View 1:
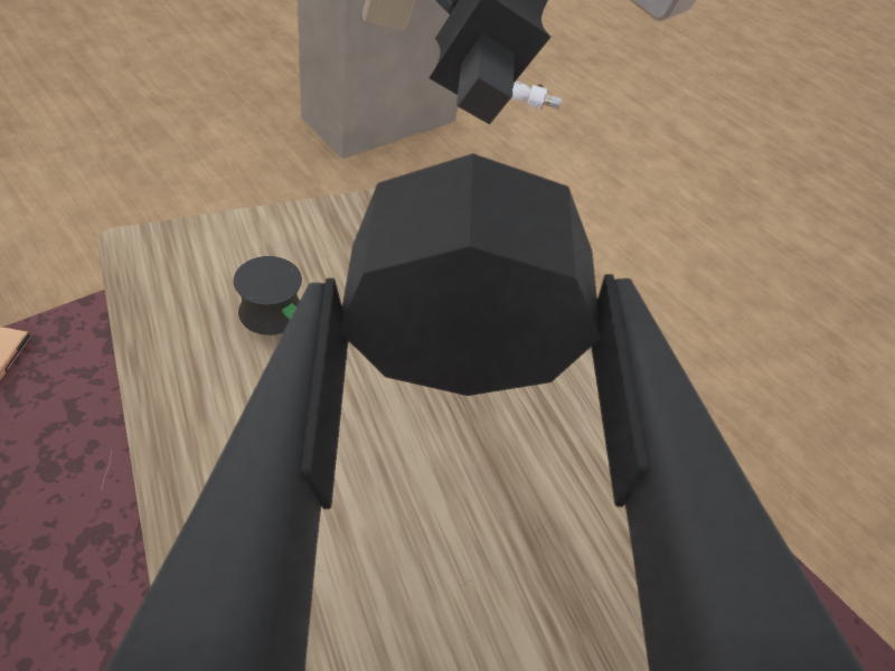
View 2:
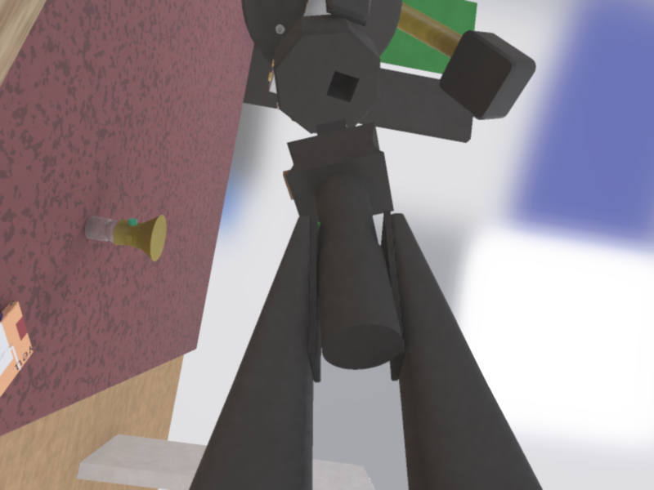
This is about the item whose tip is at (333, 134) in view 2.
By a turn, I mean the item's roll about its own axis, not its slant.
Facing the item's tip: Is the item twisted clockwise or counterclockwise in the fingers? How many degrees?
clockwise, 11°
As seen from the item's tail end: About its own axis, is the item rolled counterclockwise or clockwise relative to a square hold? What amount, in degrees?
counterclockwise, 11°
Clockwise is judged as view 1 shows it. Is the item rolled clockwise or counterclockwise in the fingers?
clockwise
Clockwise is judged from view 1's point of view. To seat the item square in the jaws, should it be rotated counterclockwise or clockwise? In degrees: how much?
counterclockwise, 11°
